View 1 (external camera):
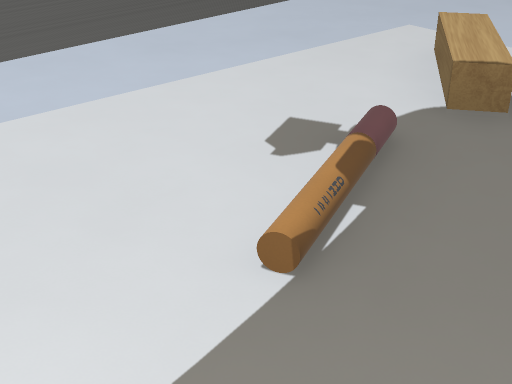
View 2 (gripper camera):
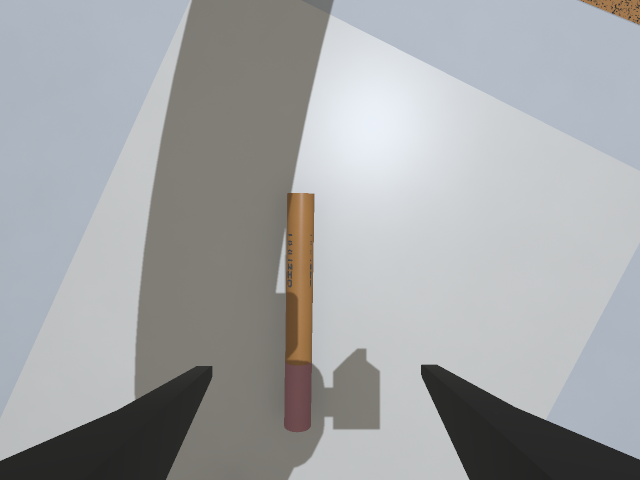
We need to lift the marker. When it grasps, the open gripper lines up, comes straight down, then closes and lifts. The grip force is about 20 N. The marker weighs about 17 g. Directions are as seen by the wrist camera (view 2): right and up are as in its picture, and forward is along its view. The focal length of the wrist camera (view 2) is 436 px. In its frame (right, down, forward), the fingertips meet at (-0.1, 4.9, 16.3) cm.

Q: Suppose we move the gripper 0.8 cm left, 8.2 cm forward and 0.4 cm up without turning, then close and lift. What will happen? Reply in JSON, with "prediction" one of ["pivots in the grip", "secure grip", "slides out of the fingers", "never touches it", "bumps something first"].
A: {"prediction": "never touches it"}

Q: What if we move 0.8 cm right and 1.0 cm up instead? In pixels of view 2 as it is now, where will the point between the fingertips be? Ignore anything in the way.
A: (337, 343)

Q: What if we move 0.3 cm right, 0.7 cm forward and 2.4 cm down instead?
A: (325, 425)

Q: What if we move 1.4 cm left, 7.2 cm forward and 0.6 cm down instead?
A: (291, 341)

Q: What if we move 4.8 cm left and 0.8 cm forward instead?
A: (195, 364)

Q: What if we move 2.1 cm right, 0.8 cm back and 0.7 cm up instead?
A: (375, 357)

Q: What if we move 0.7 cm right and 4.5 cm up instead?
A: (334, 250)

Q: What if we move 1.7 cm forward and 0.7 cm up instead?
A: (317, 342)

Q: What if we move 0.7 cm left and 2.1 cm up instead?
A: (298, 312)
